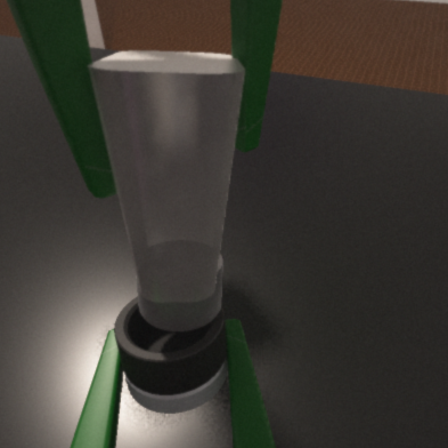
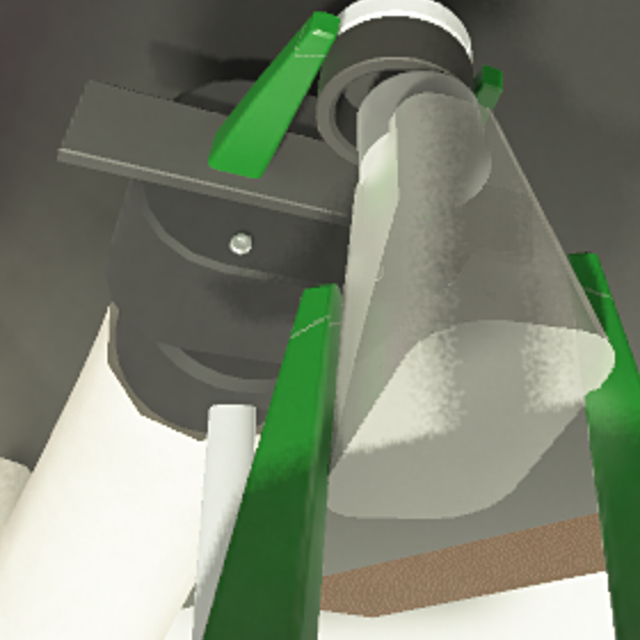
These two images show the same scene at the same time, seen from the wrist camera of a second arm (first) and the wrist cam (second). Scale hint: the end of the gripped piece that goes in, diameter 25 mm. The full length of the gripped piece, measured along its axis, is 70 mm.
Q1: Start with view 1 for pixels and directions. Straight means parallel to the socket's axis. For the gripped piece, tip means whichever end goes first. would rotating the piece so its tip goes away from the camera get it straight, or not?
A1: yes

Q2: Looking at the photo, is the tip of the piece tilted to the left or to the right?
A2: To the left.

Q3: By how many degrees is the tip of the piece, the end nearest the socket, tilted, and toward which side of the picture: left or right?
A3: 5° to the left

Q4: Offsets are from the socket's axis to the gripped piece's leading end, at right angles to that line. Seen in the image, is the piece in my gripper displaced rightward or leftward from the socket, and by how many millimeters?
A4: Rightward, 3.8 mm

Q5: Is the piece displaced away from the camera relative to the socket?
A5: Yes

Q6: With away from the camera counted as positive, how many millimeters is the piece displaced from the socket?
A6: 3.1 mm
